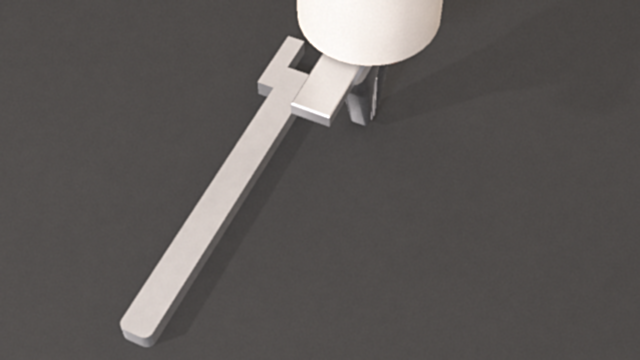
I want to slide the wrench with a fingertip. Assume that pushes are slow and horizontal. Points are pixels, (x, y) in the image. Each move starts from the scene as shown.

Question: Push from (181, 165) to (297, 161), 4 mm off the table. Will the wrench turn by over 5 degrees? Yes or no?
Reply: No

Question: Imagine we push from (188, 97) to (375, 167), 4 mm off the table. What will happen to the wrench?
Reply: It slides, and turns clockwise by about 40° (seen from above).

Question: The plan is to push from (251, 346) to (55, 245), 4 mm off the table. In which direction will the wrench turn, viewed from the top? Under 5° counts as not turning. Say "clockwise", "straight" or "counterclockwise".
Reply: clockwise

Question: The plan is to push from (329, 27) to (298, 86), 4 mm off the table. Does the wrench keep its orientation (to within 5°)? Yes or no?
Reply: Yes

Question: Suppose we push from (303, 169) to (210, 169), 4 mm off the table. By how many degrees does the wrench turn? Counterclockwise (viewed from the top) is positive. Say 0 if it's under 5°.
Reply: 0

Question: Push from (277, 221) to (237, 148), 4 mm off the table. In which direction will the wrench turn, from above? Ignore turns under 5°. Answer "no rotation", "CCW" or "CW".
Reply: no rotation
